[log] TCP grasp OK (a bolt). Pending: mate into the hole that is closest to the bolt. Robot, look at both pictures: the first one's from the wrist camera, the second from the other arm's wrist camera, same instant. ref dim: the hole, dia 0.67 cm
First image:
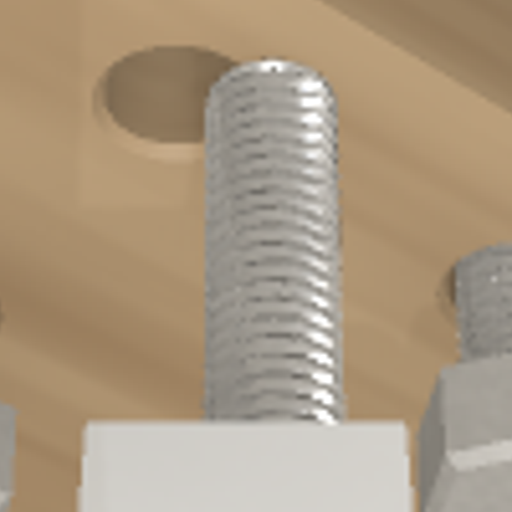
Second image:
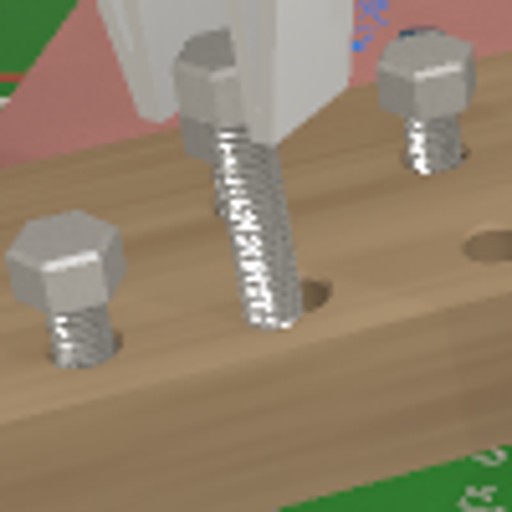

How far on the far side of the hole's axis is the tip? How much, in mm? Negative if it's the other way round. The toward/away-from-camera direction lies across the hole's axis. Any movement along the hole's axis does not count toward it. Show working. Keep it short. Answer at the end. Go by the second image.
The second image: tip at [274, 314], hole at [294, 293]
The first image: tip at [271, 99], hole at [177, 104]
Let g be the gap along the axis, d the offset away from the second image's camera, and s the offset to the right in the second image
s ≈ -2.3 mm
In the second image it looks -1.8 mm out along the axis: 0.84 g + 0.54 d = -1.8
In the first image it looks 4.2 mm across the axis (right is positive): -0.76 d - 0.65 s = 4.2
Solving: g = 0.1 mm, d = -3.6 mm
Answer: -3.6
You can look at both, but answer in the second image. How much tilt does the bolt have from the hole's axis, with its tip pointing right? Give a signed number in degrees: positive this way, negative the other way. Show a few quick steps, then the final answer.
Tip at [274, 314]
20 mm back along its center line: [242, 133]
If it were straight, that would be at [247, 134]
The difference has a component of 4.2 px left
At about 10.9 px/mm, that's 4.2 / 10.9 = 0.4 mm
Its back end leans asin(0.4 / 20) = 1° that way, so its tip points right
Answer: 1
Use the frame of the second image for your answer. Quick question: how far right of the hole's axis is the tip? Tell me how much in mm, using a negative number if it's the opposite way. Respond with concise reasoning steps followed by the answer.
Tip at [274, 314], hole at [294, 293]
Gap along the axis ≈ 0.2 mm
Pushed straight in, it lands at [274, 316]
Its miss has a component of 23.4 px left
Scale that way ≈ 10.31 px/mm
Offset = 23.4 / 10.31 = 2.3 mm
Answer: -2.3
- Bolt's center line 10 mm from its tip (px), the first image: [272, 277]
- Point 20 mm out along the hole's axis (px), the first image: [170, 470]
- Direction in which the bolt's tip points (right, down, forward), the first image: [0.00, -0.71, 0.70]
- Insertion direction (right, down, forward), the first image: [0.00, -0.70, 0.72]
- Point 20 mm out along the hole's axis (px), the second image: [269, 114]
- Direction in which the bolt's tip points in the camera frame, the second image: [0.09, 0.85, 0.51]
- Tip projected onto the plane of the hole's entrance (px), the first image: [271, 96]
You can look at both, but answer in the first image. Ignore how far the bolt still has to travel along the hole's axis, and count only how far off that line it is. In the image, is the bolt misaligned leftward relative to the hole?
No
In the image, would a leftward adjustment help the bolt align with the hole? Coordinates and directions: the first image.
Yes
